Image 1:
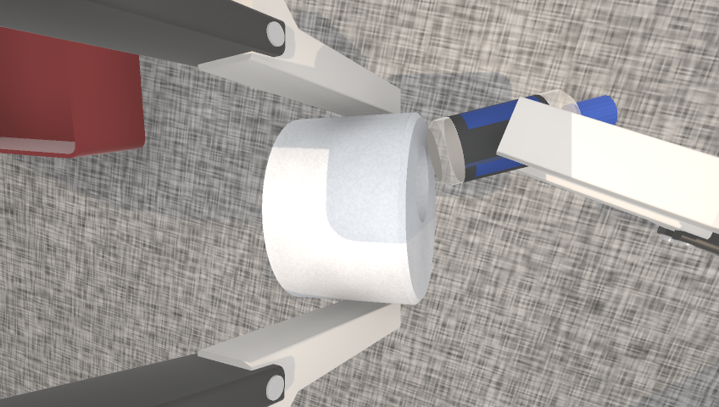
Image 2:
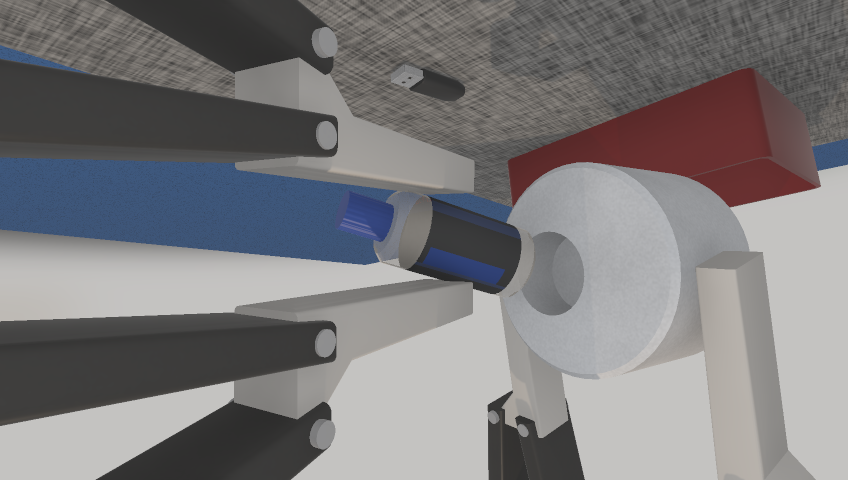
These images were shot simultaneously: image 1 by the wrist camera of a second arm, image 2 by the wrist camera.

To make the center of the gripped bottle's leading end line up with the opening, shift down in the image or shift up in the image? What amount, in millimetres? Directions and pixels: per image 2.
Down, 3 mm
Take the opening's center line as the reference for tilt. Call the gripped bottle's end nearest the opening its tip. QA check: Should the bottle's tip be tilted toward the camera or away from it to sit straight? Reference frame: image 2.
The tip should be tilted 13° away from the camera.
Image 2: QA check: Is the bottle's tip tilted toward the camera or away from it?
The tip is tilted 13° toward the camera.
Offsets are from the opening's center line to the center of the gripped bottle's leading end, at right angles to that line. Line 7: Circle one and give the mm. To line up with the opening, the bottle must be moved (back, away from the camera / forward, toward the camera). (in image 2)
Forward, toward the camera, 9 mm
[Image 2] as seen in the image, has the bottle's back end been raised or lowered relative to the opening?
it's been raised.
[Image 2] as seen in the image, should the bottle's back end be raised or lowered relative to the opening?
it should be lowered.
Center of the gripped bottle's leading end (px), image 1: (434,155)
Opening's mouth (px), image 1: (422,183)
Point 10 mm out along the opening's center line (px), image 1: (456,183)
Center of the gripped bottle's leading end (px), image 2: (517,264)
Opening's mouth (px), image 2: (548,273)
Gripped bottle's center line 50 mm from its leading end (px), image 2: (356,213)
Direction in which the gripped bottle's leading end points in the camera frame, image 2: [0.89, 0.28, 0.36]
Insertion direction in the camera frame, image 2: [0.80, 0.00, 0.59]
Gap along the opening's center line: 3 mm
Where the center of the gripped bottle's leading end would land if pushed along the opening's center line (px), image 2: (525,264)
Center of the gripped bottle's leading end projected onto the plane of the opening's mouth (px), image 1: (423,155)
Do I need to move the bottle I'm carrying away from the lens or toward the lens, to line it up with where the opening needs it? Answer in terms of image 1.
I need to move it toward the lens.
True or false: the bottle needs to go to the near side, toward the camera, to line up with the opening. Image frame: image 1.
True
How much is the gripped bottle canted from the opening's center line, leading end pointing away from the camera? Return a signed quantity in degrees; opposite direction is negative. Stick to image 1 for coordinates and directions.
-17
